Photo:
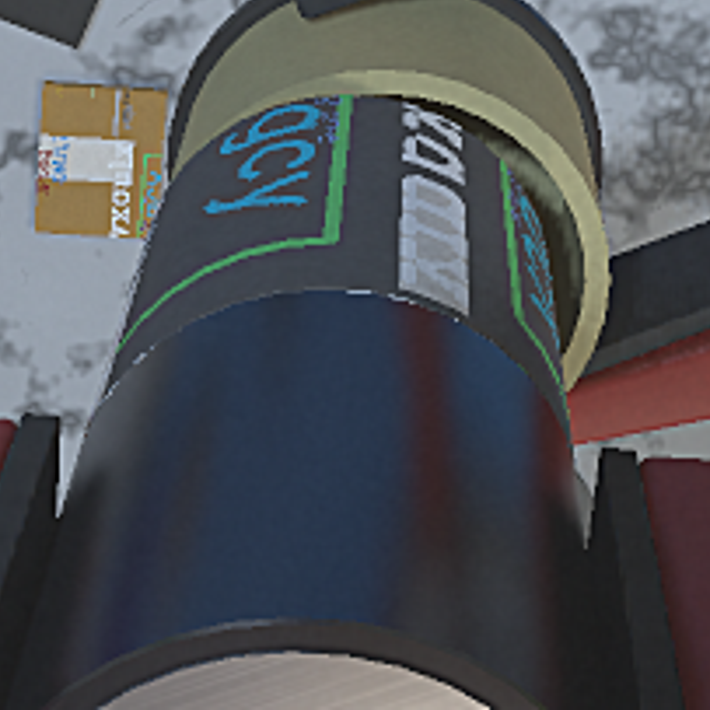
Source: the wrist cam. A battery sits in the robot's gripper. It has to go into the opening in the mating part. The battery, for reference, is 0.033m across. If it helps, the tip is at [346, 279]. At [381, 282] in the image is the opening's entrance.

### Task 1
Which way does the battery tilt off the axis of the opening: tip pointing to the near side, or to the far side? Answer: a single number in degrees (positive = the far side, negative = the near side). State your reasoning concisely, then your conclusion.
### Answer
If it were straight, the battery would be seen about 29° from end-on
It's seen about 29° from end-on
Its tail end leans 29 - 29 = 0°
Answer: 0
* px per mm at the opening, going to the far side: 11.0
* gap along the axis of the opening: 0.1 mm
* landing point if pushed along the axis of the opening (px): [346, 278]
